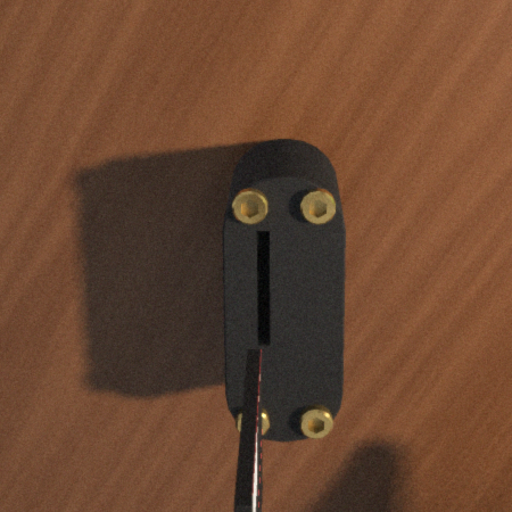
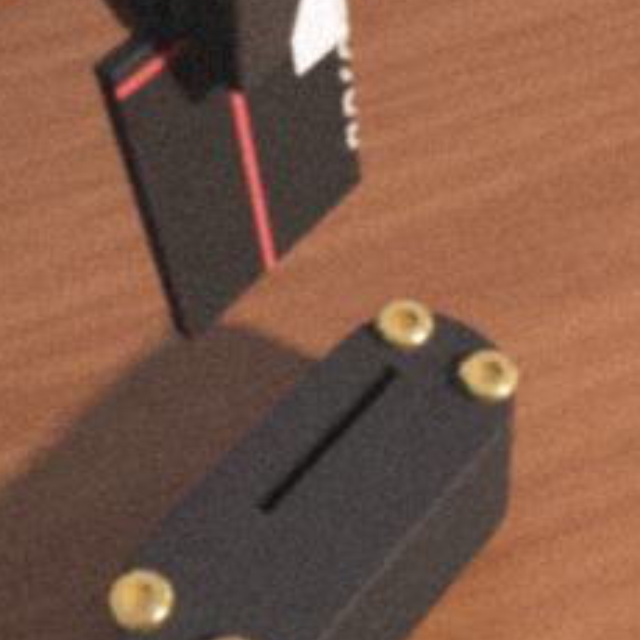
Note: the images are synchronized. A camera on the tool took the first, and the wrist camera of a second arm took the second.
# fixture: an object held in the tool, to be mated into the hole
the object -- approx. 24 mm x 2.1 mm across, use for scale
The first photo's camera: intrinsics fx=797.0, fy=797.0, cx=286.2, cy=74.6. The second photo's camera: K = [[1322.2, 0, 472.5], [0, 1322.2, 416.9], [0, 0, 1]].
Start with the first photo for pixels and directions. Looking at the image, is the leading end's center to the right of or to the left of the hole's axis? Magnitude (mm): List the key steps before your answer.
Leading end at [255, 419], hole at [263, 289]
Gap along the axis ≈ 36.2 mm
Pushed straight in, it lands at [262, 303]
Its miss has a component of 0.4 px left
Scale that way ≈ 5.09 px/mm
Offset = 0.4 / 5.09 = 0.1 mm
Answer: 0.1 mm left
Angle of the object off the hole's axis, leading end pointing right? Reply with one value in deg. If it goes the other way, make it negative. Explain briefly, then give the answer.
Leading end at [255, 419]
10 mm back along its center line: [252, 464]
If it were straight, that would be at [252, 464]
The difference has a component of 0.0 px right
At about 7.12 px/mm, that's 0.0 / 7.12 = 0.0 mm
Its back end leans asin(0.0 / 10) = 0° that way
Answer: 0
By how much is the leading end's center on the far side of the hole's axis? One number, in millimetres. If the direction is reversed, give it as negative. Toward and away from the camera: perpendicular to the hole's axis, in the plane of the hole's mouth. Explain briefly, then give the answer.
The first photo: leading end at [255, 419], hole at [263, 289]
The second photo: leading end at [272, 255], hole at [328, 435]
Let g be the gap along the axis, d the offset away from the first photo's camera, and s the offset to the right in the first photo
s ≈ -0.1 mm
In the first photo it looks 19.3 mm out along the axis: 0.46 g + 0.89 d = 19.3
In the second photo it looks 17.6 mm out along the axis: 0.53 g - 0.53 d - 0.66 s = 17.6
Solving: g = 36.1 mm, d = 3.0 mm
Answer: 3.0
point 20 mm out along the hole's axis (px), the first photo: [260, 344]
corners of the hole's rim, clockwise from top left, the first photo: [256, 230], [269, 230], [270, 345], [257, 345]
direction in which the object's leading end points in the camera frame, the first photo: [0.00, -0.21, 0.98]
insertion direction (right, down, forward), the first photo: [0.00, -0.21, 0.98]
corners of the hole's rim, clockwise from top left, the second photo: [385, 362], [401, 372], [268, 514], [251, 503]
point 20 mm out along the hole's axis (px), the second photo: [312, 336]
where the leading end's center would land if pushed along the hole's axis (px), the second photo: [310, 452]
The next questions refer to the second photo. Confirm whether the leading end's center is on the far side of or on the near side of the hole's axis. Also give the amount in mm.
1.8 mm to the near side
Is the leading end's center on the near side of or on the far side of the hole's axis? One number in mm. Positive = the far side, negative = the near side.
-1.8
